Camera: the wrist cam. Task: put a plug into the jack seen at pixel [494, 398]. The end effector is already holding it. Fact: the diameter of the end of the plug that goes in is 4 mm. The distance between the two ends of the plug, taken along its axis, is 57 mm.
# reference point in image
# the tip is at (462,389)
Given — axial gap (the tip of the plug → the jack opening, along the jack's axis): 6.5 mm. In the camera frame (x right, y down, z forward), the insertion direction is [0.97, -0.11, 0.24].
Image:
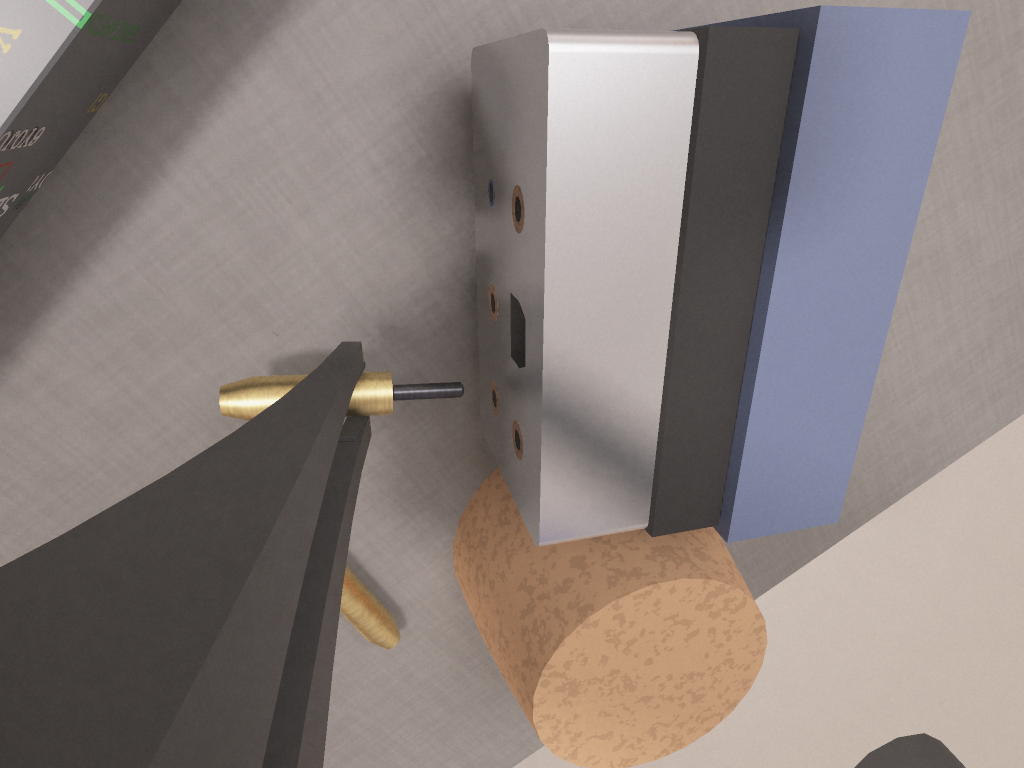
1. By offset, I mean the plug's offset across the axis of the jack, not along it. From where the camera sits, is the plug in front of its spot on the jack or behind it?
behind
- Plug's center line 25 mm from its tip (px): (362,394)
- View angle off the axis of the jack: 78°
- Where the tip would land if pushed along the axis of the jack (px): (487,386)
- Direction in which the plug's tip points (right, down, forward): [0.96, -0.05, 0.26]
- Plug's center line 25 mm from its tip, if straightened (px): (362,400)
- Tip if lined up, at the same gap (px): (468,401)
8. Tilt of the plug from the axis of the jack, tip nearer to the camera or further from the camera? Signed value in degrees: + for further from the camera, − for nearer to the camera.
2
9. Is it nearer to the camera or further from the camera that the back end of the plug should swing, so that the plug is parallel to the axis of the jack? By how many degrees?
2° further
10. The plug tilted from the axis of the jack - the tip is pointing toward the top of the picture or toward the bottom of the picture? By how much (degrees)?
4° down
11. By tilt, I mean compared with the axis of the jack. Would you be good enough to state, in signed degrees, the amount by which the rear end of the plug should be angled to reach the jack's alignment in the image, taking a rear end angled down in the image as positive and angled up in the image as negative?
+4°
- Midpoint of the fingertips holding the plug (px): (359,386)
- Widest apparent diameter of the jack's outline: 19 px
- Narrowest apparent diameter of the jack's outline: 4 px
